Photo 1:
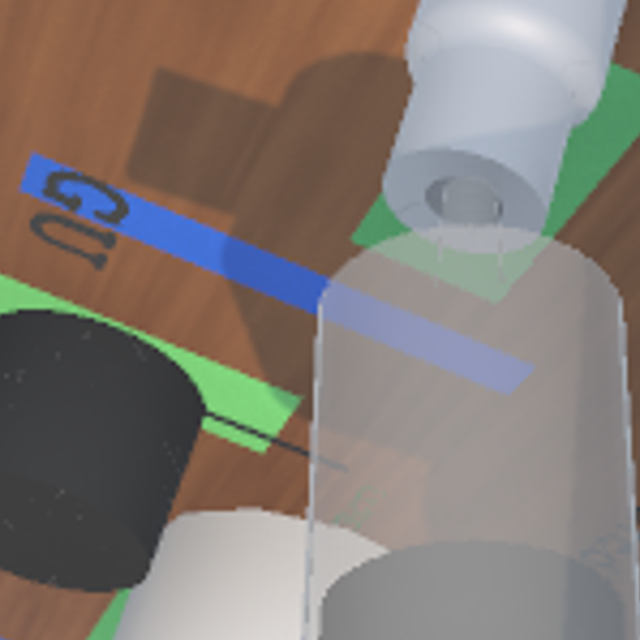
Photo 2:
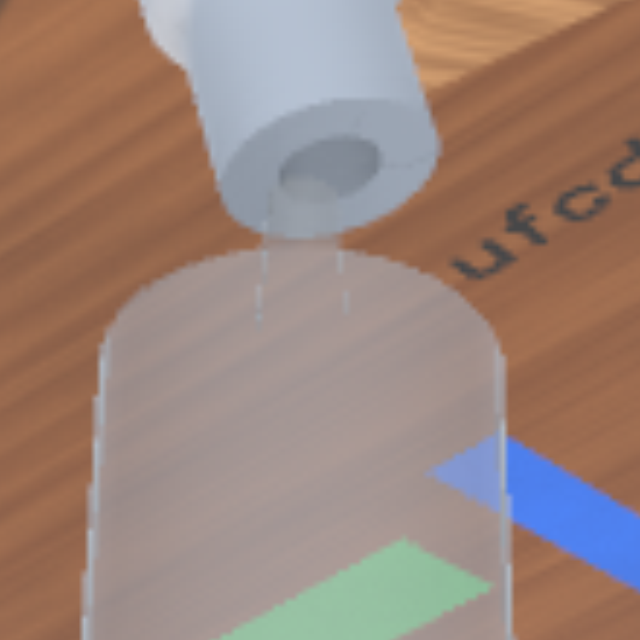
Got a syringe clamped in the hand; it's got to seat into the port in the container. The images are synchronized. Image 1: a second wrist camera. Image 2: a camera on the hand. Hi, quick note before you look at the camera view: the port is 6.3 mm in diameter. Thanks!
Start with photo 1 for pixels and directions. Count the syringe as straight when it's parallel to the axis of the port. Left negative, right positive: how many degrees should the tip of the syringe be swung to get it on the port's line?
13°
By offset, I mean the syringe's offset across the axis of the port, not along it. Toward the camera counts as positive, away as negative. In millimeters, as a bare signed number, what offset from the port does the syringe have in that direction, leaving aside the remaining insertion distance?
2.3
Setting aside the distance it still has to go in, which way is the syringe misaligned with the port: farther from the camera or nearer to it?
Nearer
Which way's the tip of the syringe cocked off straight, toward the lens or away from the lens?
Away
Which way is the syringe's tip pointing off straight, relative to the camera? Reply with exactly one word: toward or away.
away
